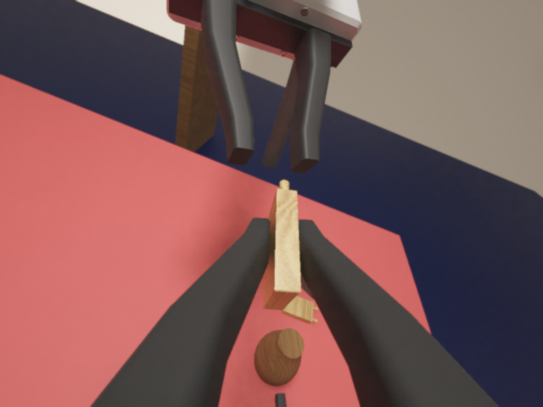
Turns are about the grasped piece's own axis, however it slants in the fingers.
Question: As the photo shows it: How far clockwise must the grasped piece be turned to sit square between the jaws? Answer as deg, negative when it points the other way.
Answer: -8.4

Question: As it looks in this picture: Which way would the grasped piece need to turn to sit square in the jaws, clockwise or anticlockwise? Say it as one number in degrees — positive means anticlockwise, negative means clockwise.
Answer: +8.4

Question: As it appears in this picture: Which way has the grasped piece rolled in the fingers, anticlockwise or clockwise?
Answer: Clockwise

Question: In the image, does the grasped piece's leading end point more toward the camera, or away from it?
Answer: Away
